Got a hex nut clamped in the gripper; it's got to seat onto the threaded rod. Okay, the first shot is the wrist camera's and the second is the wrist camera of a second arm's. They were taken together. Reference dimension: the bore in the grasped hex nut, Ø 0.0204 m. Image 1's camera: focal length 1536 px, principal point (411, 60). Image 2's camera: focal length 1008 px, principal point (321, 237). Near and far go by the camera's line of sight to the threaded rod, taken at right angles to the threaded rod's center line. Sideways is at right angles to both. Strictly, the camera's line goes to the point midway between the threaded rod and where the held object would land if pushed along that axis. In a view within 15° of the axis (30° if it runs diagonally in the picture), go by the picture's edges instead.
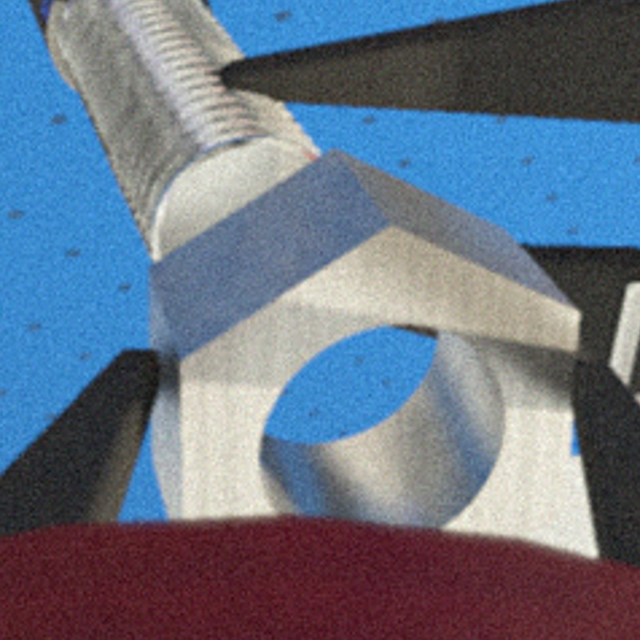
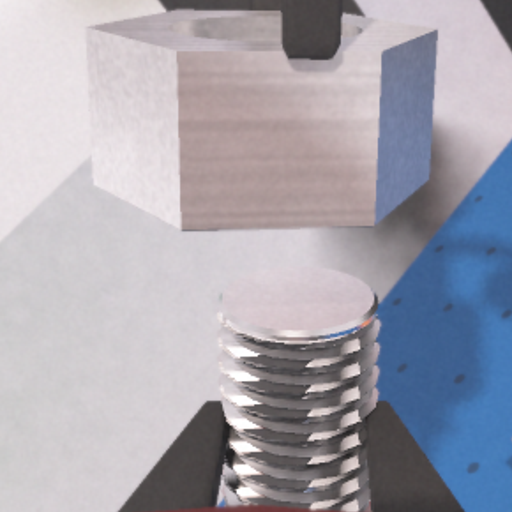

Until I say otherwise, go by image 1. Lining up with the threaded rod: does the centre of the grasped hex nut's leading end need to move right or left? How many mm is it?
1.0 mm left

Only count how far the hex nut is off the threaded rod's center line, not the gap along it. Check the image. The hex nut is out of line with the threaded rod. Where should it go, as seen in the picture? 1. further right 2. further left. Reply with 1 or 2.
2

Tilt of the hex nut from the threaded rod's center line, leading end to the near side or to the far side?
Far side

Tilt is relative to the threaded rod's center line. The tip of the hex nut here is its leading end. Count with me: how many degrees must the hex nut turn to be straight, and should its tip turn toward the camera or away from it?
2 degrees, toward the camera.

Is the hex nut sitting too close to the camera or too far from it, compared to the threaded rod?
Too far
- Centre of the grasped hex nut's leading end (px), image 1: (330, 341)
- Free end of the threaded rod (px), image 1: (252, 232)
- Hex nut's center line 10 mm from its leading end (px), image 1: (361, 397)
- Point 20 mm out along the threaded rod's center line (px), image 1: (310, 331)
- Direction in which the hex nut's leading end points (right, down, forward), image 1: [-0.30, -0.30, 0.91]
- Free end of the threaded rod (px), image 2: (298, 296)
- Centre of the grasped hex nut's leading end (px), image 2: (265, 184)
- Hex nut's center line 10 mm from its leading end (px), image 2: (265, 94)
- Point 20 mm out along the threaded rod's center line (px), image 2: (297, 133)
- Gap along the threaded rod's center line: 15.3 mm
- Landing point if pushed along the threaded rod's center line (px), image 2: (266, 309)
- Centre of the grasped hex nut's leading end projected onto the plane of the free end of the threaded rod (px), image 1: (284, 266)

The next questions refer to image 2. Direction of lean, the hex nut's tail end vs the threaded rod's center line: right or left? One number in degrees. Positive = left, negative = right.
-1

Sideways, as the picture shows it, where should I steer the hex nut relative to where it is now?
Further right

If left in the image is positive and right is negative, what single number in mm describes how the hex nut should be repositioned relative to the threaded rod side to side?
-3.7 mm
